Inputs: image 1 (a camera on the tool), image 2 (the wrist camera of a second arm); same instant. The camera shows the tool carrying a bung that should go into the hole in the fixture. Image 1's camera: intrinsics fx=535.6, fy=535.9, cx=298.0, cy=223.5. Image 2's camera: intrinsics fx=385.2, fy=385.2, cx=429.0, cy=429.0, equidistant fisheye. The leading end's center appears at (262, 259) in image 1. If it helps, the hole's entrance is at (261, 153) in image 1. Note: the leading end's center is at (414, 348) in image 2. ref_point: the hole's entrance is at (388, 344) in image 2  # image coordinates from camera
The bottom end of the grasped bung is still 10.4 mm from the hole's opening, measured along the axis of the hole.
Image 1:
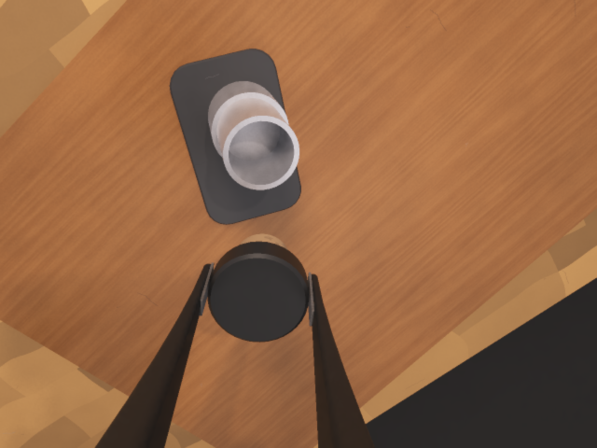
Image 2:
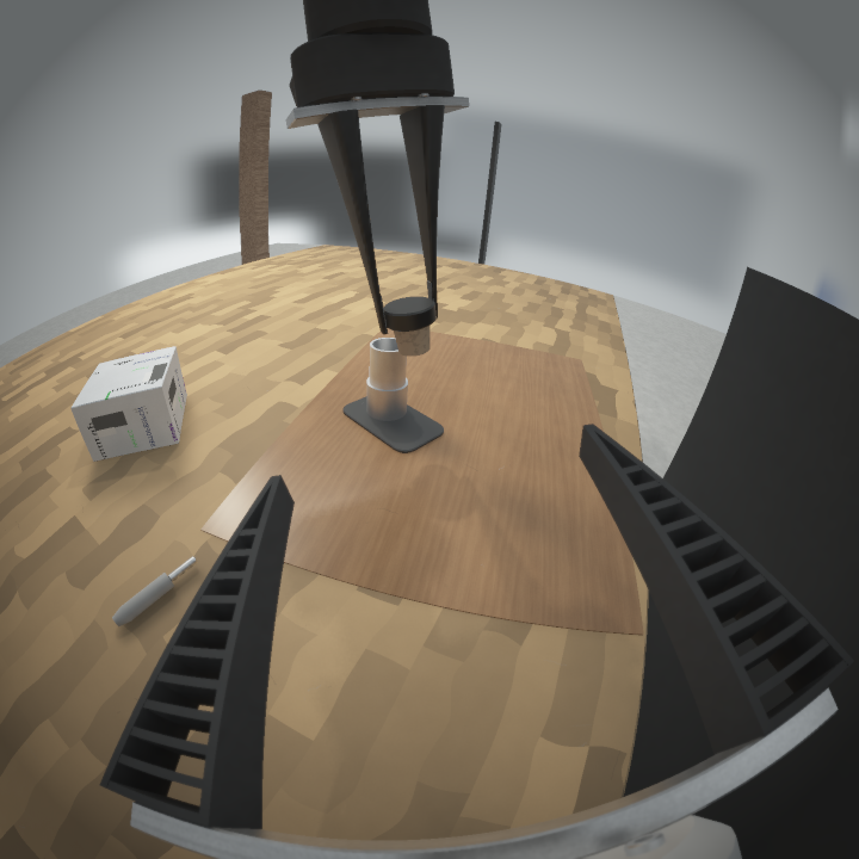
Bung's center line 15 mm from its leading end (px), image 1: (260, 279)
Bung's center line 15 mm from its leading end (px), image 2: (411, 326)
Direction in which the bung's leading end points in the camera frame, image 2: [0.10, 0.78, 0.62]
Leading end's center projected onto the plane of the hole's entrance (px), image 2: (413, 364)
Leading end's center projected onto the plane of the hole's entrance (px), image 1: (258, 245)
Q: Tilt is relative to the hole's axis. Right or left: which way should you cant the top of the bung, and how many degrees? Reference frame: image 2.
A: Right, 11 degrees
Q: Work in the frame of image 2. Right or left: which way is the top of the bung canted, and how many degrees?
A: Left, 11 degrees
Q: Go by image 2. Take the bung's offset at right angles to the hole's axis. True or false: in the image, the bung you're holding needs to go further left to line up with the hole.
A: True
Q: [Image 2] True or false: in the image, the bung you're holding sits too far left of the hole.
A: False
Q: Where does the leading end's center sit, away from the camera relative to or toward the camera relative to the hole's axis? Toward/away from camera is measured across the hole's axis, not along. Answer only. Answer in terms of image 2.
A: Toward
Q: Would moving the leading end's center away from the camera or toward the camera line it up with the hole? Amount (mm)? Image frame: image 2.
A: 30.6 mm away
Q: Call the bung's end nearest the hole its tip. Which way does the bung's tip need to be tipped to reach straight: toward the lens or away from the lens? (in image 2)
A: Toward the lens, by 3°.
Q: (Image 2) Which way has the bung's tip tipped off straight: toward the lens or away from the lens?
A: Away from the lens, by 3°.
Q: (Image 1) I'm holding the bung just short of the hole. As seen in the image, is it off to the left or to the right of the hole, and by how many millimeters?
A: To the left, 12.7 mm
